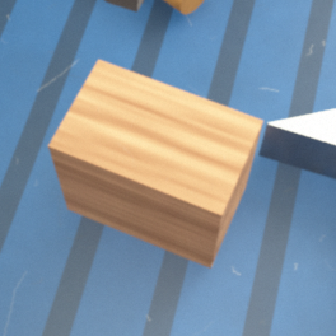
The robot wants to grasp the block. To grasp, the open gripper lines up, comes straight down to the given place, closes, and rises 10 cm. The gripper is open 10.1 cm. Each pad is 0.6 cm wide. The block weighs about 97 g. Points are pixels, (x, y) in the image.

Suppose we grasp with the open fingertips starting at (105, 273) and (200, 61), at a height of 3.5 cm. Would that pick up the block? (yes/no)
yes
